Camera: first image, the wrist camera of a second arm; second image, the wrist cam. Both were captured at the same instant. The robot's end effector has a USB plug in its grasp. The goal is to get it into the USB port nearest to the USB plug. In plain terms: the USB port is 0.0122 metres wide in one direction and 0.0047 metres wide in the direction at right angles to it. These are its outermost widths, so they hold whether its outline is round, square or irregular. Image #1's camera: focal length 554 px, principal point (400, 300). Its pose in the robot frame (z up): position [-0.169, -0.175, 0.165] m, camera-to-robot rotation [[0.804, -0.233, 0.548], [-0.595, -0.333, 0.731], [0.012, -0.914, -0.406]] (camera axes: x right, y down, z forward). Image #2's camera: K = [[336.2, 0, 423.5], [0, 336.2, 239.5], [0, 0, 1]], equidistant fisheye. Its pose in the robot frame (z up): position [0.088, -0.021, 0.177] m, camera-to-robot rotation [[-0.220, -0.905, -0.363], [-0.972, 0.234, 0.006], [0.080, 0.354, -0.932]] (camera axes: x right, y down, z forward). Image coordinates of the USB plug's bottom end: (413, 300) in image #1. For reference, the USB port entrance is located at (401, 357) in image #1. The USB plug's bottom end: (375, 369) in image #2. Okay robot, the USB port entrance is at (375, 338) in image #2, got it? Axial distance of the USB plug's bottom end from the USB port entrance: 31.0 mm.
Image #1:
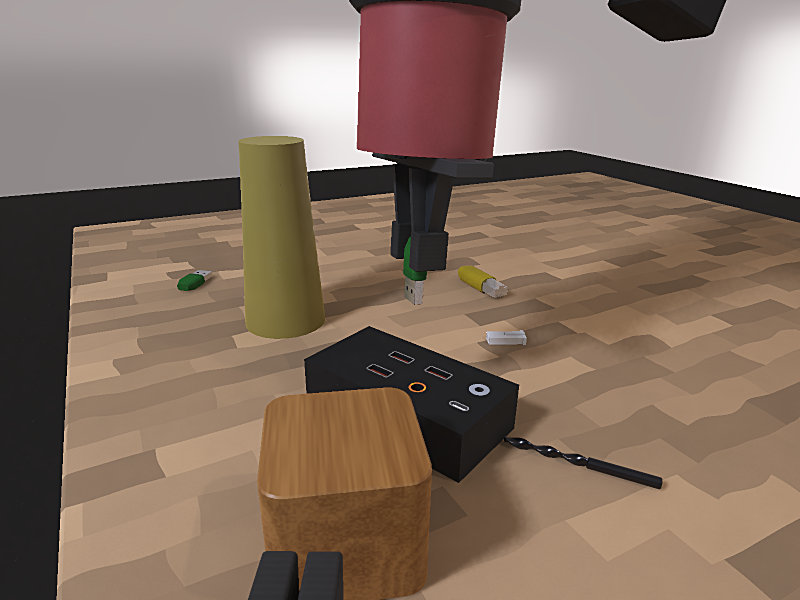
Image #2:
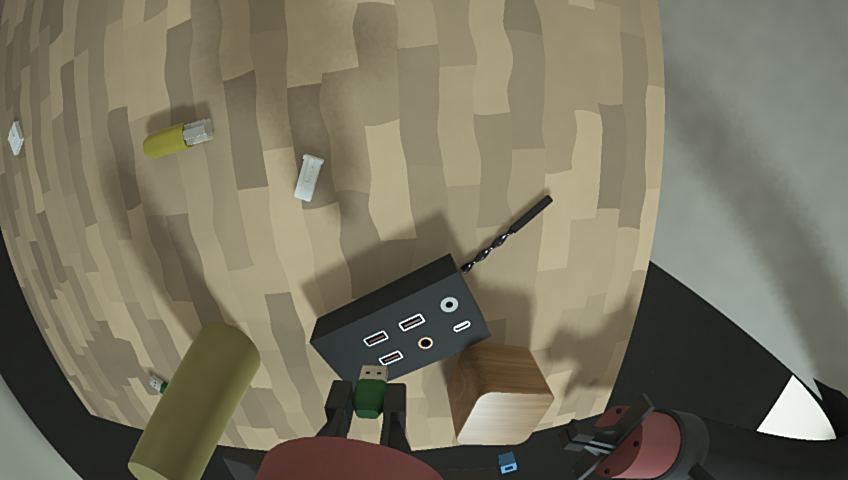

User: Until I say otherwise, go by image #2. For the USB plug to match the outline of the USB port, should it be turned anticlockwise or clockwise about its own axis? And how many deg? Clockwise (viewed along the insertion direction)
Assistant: 28.3° anticlockwise
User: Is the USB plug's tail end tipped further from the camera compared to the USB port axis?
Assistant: no
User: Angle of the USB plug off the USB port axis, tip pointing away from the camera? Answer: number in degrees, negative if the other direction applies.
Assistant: 3.6
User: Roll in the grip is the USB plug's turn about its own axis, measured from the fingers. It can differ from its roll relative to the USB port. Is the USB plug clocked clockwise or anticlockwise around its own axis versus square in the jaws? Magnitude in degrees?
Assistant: 0.0°
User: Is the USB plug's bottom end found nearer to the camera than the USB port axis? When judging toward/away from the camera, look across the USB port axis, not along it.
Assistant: yes
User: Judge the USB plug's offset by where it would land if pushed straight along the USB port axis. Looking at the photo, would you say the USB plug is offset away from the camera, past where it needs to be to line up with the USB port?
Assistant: No
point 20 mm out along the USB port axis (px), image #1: (402, 321)
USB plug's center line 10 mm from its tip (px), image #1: (414, 280)
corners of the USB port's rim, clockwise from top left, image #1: (389, 355), (395, 351), (413, 359), (408, 363)
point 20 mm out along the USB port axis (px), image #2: (374, 362)
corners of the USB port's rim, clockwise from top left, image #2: (364, 339), (383, 331), (387, 337), (368, 345)
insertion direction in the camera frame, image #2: [-0.08, -0.35, 0.93]
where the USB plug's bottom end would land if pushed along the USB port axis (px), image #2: (377, 331)
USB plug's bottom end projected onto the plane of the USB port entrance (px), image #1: (411, 356)
